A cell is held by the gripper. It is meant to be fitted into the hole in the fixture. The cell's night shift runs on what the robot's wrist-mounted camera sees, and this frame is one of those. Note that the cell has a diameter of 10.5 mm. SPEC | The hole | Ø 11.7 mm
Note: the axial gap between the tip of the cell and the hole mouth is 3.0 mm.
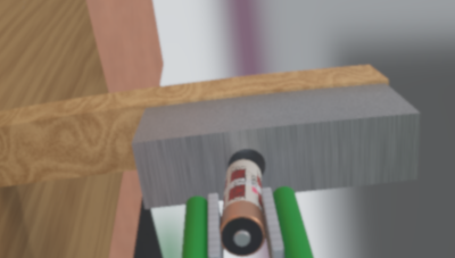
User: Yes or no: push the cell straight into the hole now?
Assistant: No. Tilt the cell's tail end 3° right and 8° farther from the camera, pivoting on its leading end. Move the cell 0.0014 m right and 0.0017 m closer to the camera. Then push it straight in.
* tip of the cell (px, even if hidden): [243, 176]
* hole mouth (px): [246, 166]
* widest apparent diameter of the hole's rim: 38 px
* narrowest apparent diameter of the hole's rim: 34 px
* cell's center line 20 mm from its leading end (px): [243, 199]
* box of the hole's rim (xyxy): [227, 148, 265, 183]
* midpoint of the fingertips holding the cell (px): [241, 210]
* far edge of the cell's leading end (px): [245, 191]
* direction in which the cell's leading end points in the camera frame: [0.06, -0.34, 0.94]
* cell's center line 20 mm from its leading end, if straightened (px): [247, 207]
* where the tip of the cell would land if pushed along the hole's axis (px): [243, 171]
